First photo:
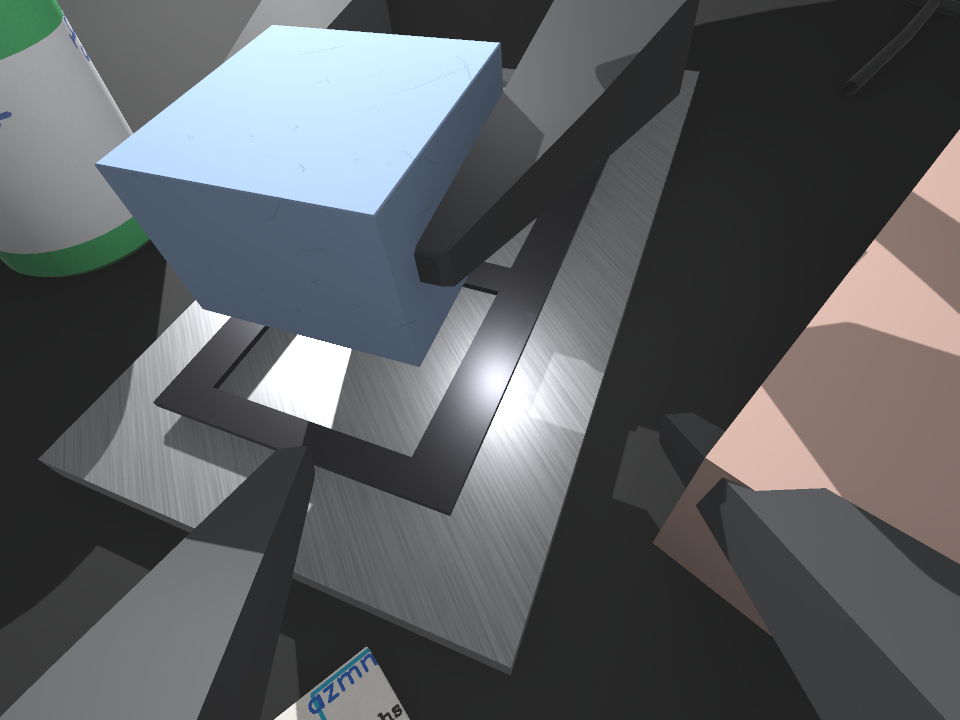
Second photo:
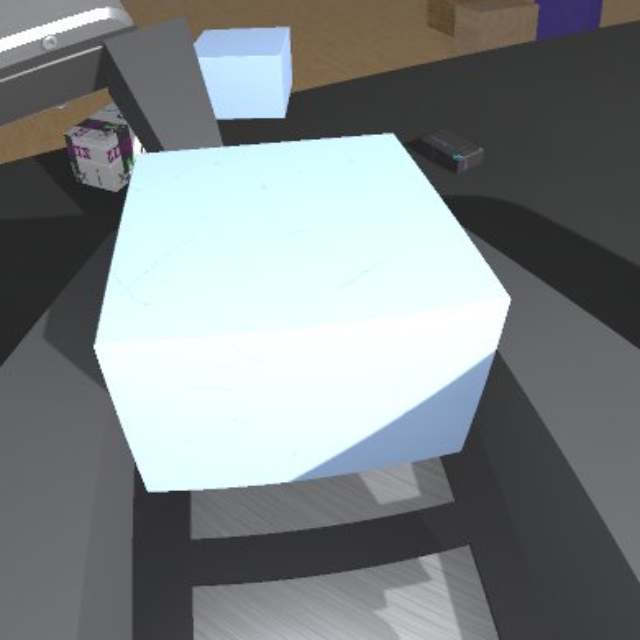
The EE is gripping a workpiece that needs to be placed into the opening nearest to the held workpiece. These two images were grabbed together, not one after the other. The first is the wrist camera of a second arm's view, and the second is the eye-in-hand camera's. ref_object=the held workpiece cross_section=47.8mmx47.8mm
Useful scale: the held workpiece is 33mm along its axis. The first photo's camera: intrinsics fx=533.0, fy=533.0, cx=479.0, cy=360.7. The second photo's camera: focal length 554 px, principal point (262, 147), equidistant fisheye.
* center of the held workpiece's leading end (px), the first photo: (364, 252)
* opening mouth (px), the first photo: (364, 336)
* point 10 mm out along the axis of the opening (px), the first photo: (355, 307)
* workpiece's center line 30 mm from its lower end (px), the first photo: (317, 115)
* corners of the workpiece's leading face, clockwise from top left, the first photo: (324, 170), (508, 200), (420, 367), (203, 309)
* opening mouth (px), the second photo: (308, 420)
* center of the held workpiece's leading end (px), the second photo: (288, 366)
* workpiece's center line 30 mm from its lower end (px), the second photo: (284, 228)
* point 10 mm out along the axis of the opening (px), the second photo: (307, 394)
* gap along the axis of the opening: 24.5 mm
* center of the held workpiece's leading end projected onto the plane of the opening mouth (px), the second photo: (292, 437)
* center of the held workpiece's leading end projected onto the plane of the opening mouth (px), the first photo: (385, 329)
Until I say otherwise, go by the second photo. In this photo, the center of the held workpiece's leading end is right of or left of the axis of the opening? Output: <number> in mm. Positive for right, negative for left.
-3.4
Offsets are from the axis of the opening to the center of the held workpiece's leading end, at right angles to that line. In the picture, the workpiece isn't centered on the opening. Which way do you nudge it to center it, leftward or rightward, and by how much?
Rightward, 3.4 mm
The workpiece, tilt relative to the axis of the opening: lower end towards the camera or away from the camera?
towards
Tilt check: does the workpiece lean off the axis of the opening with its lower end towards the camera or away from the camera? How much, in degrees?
towards, 3 degrees
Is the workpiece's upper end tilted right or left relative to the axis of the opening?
right
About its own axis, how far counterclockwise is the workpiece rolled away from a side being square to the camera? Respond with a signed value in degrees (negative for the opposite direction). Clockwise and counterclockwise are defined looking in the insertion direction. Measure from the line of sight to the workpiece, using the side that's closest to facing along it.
7
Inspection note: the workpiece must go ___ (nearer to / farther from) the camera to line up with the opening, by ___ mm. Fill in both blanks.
Farther from, 4.1 mm
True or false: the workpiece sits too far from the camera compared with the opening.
False
